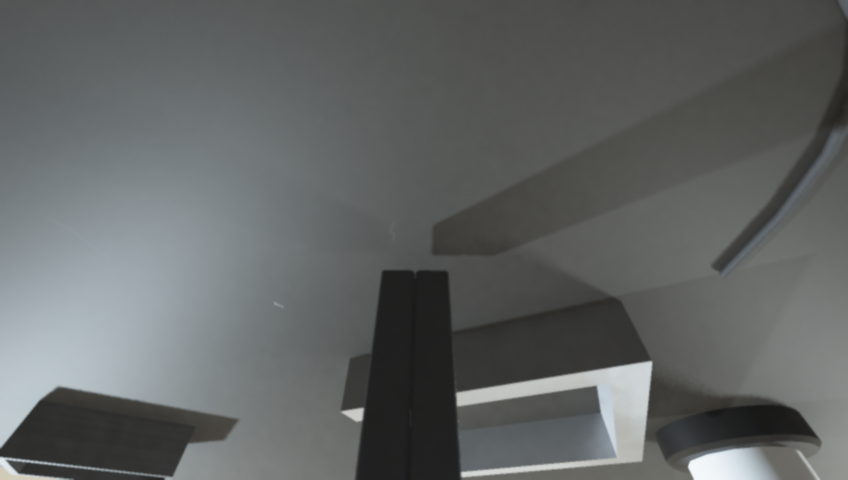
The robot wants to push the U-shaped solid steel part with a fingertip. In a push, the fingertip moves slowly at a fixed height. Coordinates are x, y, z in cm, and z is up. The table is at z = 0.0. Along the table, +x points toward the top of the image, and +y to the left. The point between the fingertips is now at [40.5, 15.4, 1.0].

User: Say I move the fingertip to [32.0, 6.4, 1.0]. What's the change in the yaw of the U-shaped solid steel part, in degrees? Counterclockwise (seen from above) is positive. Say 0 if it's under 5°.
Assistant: -20
